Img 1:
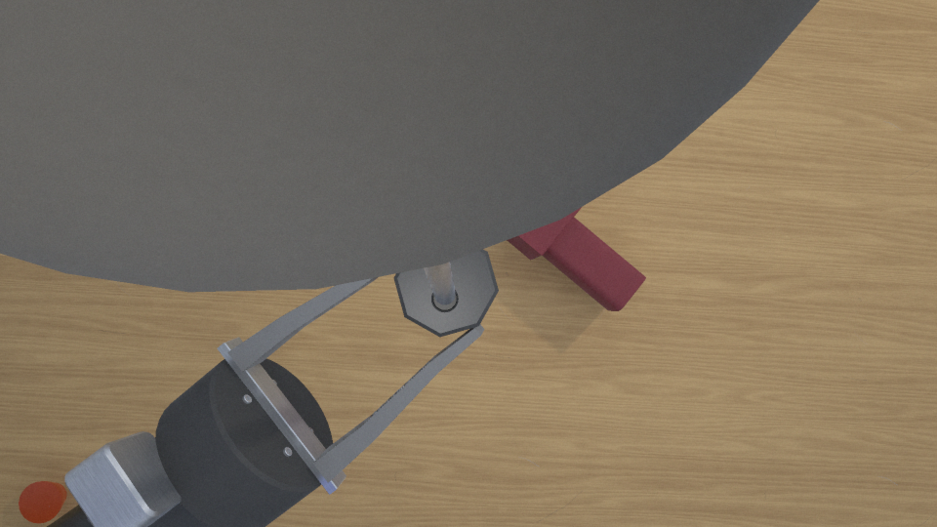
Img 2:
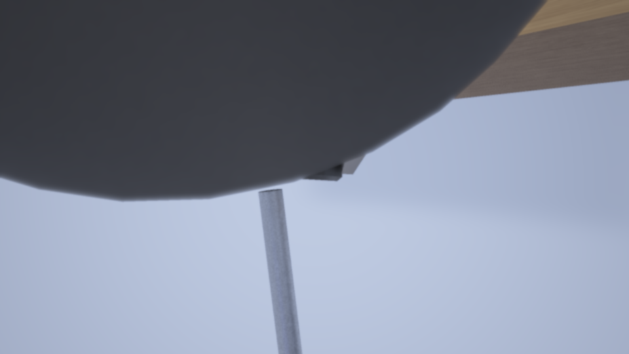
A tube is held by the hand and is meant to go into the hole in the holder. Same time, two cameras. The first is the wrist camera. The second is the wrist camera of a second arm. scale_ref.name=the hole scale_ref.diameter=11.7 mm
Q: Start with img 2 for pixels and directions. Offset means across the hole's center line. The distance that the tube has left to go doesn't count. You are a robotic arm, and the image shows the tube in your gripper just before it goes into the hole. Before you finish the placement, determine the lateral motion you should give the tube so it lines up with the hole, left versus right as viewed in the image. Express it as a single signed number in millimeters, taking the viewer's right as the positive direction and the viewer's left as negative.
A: -1.7 mm

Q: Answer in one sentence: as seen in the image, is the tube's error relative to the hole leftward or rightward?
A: Its error is rightward.

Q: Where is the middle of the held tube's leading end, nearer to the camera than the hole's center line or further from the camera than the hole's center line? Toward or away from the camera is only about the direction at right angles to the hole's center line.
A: Further

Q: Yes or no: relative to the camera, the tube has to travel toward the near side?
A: Yes

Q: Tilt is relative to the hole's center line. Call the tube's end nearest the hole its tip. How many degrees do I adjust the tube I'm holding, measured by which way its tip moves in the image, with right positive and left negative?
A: 10.2°

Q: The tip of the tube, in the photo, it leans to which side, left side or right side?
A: left

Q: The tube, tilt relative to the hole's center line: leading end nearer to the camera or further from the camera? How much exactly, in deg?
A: Nearer, 2.9 deg
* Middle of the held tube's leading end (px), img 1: (445,294)
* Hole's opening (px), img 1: (444,298)
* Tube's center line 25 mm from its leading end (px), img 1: (442,284)
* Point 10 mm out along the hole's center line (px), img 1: (444,299)
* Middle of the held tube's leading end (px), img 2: (270,190)
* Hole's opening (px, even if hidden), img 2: (266,177)
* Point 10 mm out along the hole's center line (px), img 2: (265,201)
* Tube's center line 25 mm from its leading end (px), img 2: (277,250)
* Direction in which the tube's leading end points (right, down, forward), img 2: [-0.12, -0.99, -0.06]
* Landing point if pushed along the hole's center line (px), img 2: (271,177)
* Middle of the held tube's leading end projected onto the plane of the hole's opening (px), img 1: (445,294)
